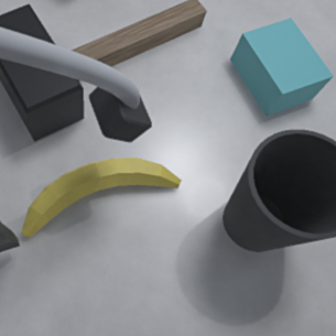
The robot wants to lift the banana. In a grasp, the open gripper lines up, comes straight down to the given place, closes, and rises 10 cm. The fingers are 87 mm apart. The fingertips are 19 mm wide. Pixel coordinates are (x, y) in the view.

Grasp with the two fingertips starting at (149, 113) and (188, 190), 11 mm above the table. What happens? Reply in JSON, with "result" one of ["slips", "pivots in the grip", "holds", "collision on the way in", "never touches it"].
{"result": "slips"}
